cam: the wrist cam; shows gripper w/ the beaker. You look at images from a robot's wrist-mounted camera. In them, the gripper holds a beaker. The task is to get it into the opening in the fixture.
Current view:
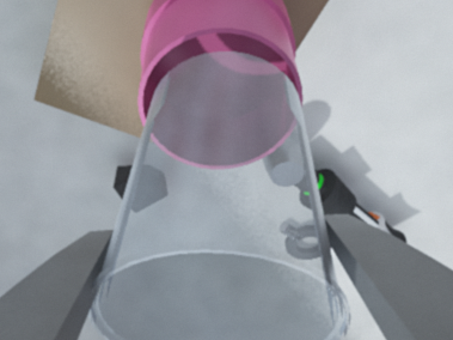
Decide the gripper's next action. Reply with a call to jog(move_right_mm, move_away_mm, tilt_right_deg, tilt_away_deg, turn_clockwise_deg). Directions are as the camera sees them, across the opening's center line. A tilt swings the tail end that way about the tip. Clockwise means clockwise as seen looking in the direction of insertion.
jog(-1.6, -0.1, 4, -4, 0)

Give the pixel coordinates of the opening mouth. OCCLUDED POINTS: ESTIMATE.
(220, 107)

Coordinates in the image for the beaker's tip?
(225, 118)

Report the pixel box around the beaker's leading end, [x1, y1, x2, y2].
[150, 51, 300, 170]

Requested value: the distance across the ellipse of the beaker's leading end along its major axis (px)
150

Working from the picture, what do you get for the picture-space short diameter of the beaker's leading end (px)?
119

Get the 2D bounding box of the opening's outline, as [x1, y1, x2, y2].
[142, 33, 297, 166]

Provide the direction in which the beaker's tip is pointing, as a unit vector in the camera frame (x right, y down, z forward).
[0.07, -0.76, 0.64]

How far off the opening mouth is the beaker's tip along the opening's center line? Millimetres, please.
7.1 mm

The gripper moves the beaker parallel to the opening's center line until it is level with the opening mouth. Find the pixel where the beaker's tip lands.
(224, 107)

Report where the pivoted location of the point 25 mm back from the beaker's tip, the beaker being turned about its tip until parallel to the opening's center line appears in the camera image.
(227, 163)
